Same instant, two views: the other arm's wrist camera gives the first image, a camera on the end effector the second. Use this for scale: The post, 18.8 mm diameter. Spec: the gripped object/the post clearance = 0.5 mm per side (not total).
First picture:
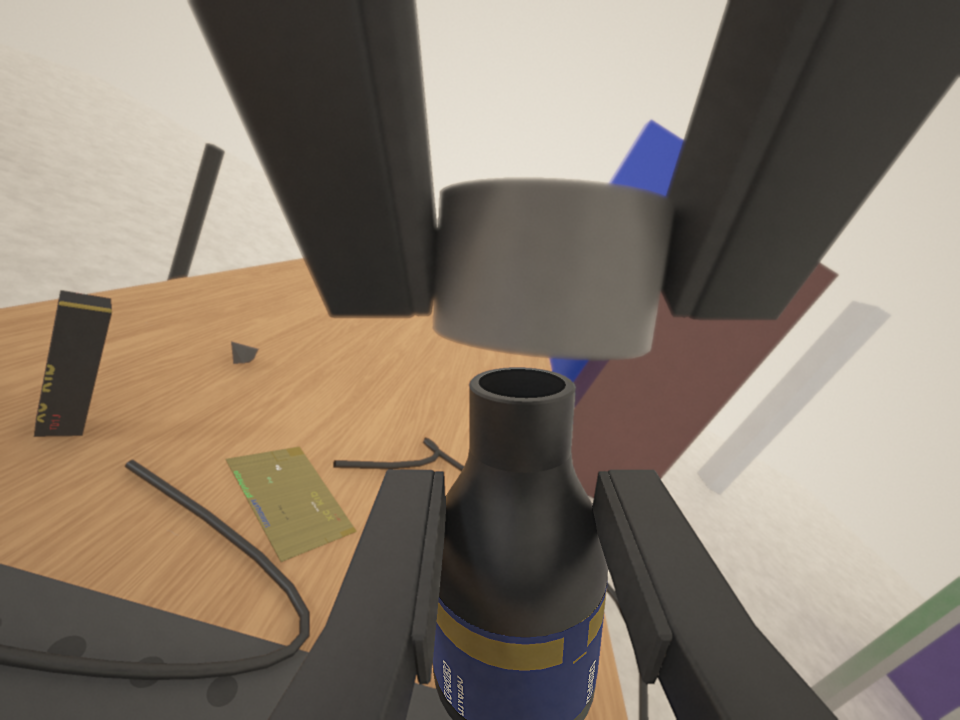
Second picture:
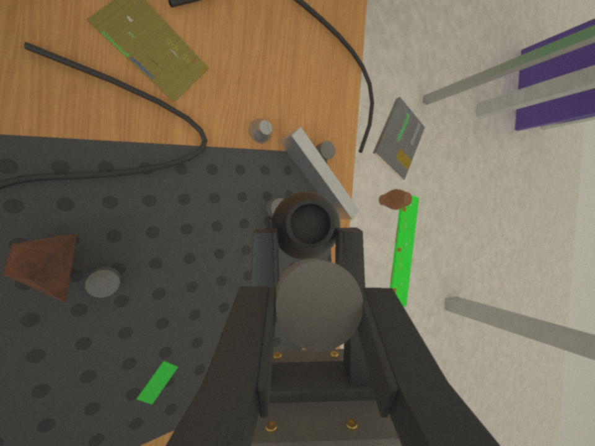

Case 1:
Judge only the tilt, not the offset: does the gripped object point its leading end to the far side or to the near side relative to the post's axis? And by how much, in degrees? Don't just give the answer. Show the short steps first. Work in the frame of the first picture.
If it were straight, the gripped object would be seen about 77° from end-on
It's seen about 82° from end-on
Its back end leans 82 - 77 = 5° to the far side, so its leading end points to the near side
Answer: 5° to the near side
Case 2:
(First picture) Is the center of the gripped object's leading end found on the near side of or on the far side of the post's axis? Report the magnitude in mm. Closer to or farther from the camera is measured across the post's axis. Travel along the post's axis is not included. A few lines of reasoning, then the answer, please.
Leading end at [537, 336], post at [521, 382]
Gap along the axis ≈ 13.8 mm
Pushed straight on, it lands at [533, 446]
Its miss has a component of 61.7 px to the near side
Scale that way ≈ 2.61 px/mm
Offset = 61.7 / 2.61 = 23.6 mm
Answer: 23.6 mm to the near side
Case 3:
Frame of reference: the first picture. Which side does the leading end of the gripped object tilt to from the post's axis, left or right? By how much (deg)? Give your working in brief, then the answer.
Leading end at [537, 336]
10 mm back along its center line: [547, 245]
If it were straight, that would be at [541, 244]
The difference has a component of 6.2 px right
At about 9.43 px/mm, that's 6.2 / 9.43 = 0.7 mm
Its back end leans asin(0.7 / 10) = 4° that way, so its leading end points left
Answer: 4° left
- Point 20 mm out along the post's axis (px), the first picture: [525, 267]
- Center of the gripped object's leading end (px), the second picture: [312, 295]
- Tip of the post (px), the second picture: [310, 223]
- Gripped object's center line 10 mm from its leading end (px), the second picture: [317, 302]
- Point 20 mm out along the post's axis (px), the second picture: [315, 221]
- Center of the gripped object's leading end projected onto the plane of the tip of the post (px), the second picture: [309, 286]
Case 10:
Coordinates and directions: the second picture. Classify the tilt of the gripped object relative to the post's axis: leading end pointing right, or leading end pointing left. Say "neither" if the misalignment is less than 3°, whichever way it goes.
Left
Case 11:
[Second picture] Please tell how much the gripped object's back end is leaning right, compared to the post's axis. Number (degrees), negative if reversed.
4
